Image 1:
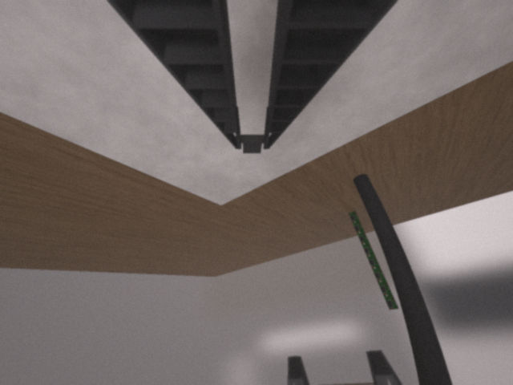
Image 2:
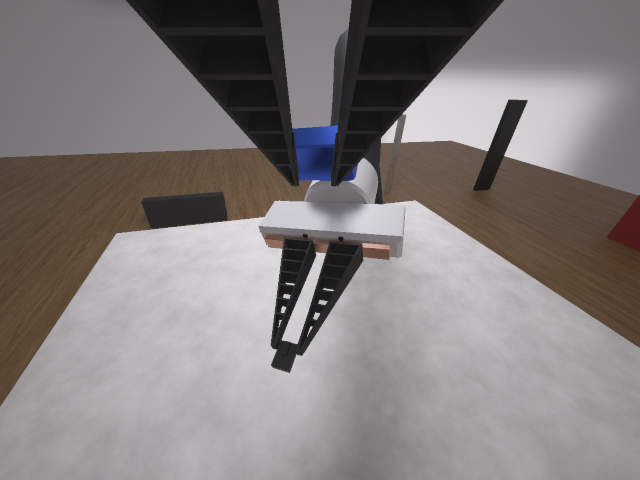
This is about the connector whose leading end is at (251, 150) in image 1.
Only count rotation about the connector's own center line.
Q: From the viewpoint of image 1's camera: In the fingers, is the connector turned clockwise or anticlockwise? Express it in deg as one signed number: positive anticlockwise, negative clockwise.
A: 0

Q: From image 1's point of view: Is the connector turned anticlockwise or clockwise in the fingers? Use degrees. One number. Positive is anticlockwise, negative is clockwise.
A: 0

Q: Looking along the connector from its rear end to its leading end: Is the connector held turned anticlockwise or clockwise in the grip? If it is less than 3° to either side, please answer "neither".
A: neither
